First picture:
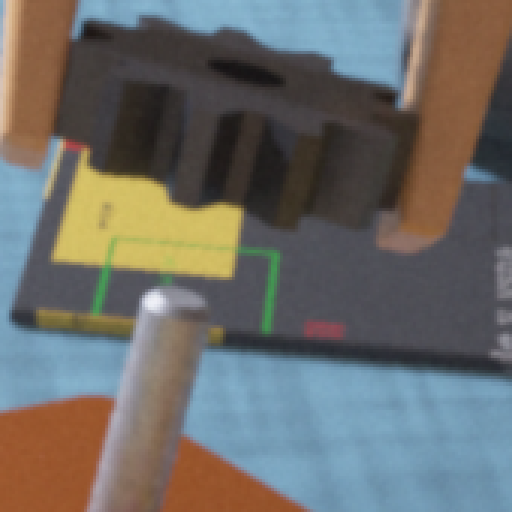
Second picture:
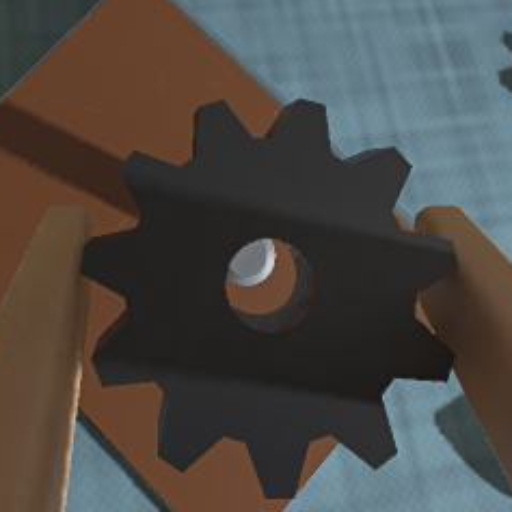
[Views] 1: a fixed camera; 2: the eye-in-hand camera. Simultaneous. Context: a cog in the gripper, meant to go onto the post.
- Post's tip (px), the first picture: (180,297)
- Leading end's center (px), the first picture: (222,163)
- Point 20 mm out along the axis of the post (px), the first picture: (214,168)
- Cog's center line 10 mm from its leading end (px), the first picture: (240,97)
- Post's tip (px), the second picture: (246,255)
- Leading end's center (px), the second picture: (256,272)
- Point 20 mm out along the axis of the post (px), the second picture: (262,268)
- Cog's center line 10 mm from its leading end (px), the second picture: (266,281)
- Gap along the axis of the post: 0.0208 m
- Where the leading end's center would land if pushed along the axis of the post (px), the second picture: (241,258)
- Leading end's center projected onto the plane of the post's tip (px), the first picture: (187,298)
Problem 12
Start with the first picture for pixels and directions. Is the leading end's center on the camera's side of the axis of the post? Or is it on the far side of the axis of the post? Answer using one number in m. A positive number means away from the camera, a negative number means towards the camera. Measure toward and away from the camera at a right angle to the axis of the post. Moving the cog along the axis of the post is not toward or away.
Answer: +0.0006
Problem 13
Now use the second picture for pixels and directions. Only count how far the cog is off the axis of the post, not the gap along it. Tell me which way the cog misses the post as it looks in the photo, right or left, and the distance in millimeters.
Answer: Left, 1.0 millimeters
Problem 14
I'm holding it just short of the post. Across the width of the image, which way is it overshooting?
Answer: To the left.
